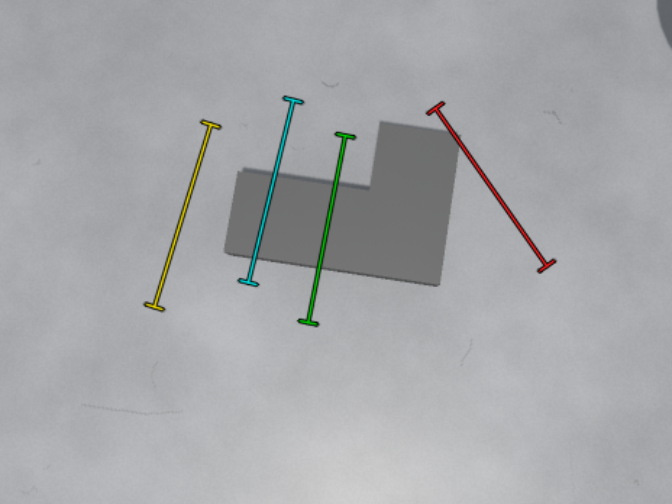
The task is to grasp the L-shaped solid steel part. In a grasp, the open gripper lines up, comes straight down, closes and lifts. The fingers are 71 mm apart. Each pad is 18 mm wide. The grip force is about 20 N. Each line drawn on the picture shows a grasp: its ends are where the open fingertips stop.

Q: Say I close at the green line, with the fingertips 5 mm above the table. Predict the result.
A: It's held firmly, and lifts cleanly.
